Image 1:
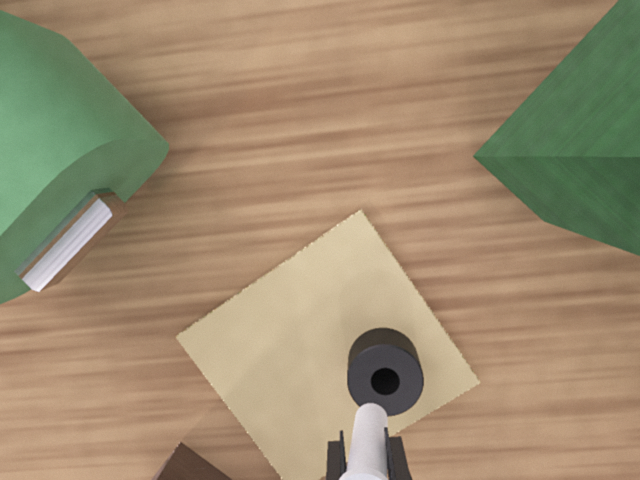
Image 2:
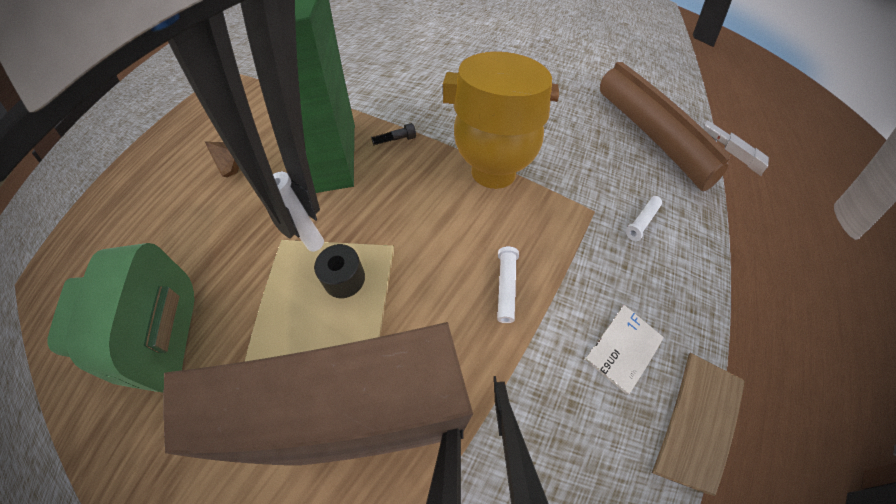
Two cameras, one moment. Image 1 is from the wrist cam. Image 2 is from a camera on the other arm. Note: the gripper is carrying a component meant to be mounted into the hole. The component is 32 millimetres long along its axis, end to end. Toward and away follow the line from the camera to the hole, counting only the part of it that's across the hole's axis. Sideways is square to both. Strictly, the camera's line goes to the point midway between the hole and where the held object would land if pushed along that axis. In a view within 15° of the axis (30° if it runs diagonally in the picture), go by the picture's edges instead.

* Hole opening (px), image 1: [385, 381]
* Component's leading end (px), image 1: [371, 419]
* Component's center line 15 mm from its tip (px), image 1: [368, 451]
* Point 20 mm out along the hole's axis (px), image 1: [389, 422]
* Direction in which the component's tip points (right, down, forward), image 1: [0.13, -0.06, 0.99]
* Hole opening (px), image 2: [335, 263]
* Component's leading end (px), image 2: [315, 243]
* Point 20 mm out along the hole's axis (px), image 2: [321, 234]
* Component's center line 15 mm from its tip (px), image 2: [297, 217]
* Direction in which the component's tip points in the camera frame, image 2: [0.12, 0.55, 0.83]
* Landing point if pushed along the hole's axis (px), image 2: [329, 269]
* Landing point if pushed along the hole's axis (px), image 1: [369, 381]
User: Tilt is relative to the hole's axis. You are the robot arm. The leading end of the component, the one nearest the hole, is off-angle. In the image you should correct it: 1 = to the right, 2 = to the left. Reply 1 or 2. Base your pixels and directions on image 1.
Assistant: 2
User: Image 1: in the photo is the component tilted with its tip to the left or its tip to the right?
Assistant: right
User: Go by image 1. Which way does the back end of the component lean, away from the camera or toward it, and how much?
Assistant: Toward the camera, 6 degrees.
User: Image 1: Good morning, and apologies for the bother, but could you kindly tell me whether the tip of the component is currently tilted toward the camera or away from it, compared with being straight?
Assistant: Away
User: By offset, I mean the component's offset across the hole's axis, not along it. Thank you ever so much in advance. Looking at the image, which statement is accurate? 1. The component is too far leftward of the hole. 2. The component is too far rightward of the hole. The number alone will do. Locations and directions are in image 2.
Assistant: 1
